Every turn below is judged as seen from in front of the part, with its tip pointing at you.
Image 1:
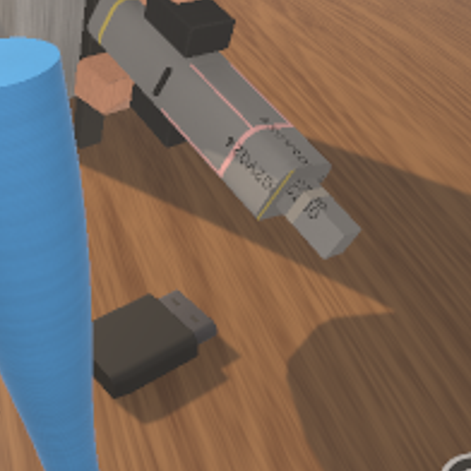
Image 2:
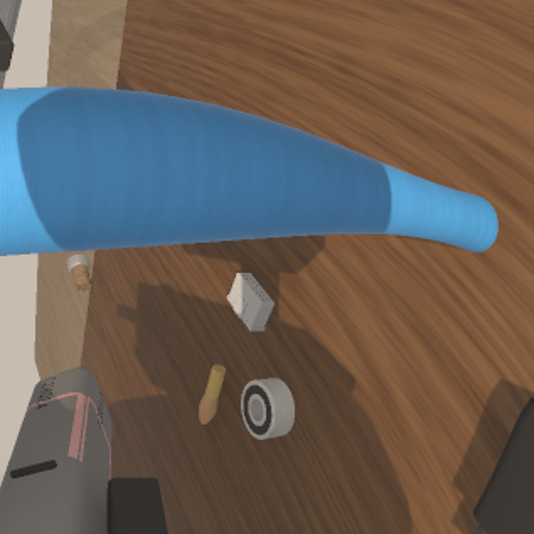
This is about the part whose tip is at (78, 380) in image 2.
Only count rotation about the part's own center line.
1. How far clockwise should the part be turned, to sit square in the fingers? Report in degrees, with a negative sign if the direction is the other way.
-18
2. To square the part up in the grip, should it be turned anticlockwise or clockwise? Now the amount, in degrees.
18° anticlockwise
